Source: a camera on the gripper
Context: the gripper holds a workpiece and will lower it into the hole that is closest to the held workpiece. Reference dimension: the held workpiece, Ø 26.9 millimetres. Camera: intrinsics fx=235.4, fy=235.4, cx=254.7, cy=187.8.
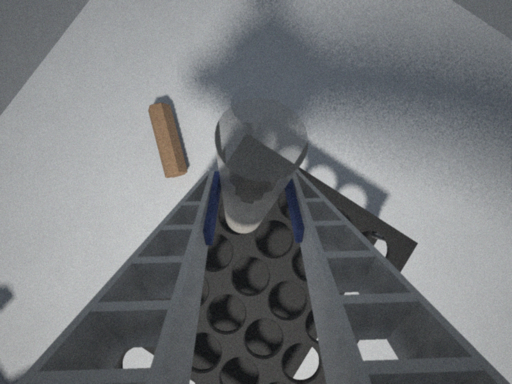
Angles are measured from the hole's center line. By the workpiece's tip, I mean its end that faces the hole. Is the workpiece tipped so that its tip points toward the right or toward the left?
Its tip points toward the left.
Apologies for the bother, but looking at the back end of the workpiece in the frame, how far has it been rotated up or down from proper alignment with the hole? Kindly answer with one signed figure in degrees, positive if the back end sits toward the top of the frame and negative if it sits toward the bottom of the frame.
+15°
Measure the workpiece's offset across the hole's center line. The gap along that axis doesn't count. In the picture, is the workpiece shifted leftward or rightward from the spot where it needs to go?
It's shifted rightward.
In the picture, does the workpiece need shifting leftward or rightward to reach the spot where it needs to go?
It needs shifting leftward.
